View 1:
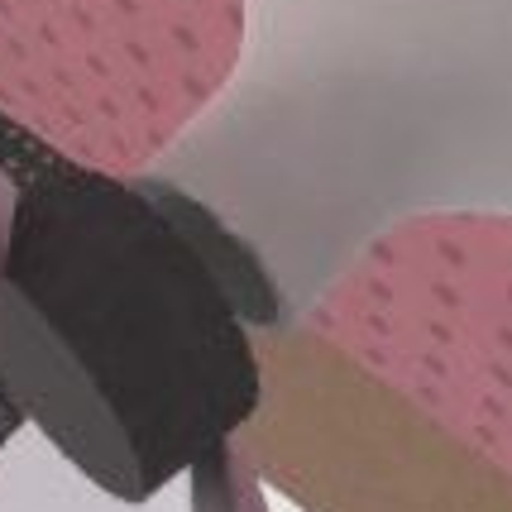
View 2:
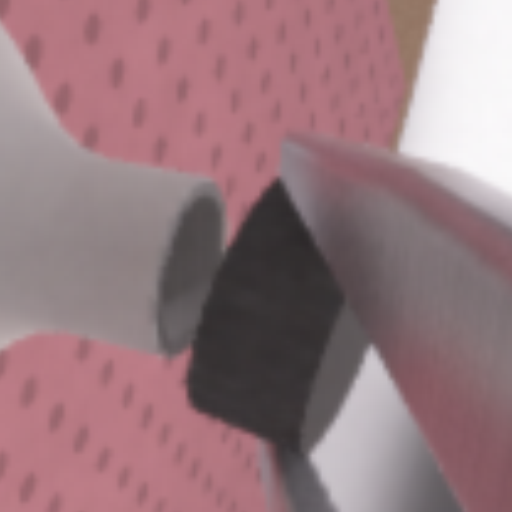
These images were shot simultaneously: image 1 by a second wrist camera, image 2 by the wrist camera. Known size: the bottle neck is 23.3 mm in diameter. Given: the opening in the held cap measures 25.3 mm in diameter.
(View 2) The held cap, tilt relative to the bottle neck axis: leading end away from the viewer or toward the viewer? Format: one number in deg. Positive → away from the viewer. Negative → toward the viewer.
-3
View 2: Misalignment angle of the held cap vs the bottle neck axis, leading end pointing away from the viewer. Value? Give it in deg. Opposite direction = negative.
-3
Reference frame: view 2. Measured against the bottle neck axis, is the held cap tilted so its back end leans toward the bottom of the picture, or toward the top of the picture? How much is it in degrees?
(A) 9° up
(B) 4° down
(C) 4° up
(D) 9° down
D
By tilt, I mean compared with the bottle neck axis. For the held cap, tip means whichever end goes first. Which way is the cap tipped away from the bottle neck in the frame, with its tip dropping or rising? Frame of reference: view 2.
rising
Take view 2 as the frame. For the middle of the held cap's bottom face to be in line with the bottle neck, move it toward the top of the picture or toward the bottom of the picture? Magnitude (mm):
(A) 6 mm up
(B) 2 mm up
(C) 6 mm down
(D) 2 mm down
B
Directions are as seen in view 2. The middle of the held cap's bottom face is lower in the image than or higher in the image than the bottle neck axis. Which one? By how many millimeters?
2 mm lower
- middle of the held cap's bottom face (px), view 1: (155, 295)
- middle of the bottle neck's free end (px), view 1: (208, 259)
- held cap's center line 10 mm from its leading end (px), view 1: (79, 352)
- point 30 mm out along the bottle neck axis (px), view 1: (8, 466)
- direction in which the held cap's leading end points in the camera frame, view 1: [0.77, -0.57, 0.29]
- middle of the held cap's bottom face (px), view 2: (244, 294)
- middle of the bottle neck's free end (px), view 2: (194, 268)
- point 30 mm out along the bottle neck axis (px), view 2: (426, 316)
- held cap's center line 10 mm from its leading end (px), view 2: (318, 322)
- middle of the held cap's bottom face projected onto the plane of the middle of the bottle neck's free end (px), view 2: (191, 282)
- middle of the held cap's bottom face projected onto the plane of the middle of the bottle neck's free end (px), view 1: (201, 247)
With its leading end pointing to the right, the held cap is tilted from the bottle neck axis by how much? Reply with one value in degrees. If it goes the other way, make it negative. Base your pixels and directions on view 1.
8
